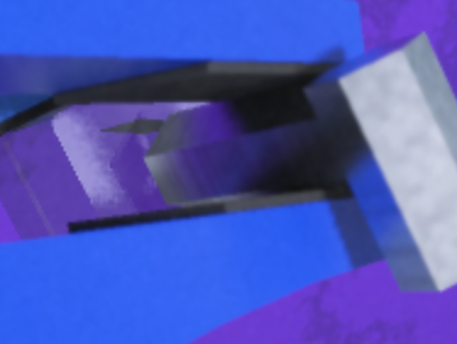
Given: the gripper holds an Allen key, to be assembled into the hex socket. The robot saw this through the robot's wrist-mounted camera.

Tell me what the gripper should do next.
It's lined up and straight, so slide it straight in.
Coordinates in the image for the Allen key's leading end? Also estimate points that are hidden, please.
(189, 161)
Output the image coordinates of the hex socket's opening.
(168, 166)
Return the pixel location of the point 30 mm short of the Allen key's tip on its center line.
(369, 124)
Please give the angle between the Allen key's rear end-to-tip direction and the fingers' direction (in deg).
67°
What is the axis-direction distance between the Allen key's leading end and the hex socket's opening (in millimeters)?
4.4 mm
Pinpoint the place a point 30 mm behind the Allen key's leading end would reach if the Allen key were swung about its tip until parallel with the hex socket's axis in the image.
(369, 123)
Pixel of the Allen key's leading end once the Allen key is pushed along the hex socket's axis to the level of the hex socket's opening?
(168, 165)
